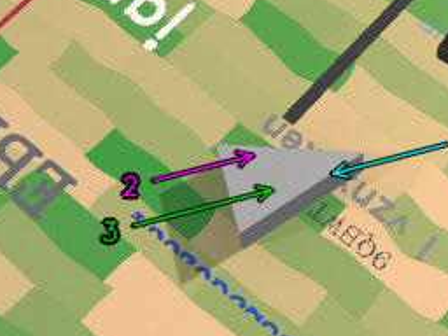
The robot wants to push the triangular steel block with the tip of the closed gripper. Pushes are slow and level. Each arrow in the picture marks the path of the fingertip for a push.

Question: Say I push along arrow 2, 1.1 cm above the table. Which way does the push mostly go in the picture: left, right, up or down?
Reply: right

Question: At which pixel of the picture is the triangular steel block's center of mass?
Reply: [274, 185]

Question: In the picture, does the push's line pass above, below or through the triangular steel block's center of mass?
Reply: Above it

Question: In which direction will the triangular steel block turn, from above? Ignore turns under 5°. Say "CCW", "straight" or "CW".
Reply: CW
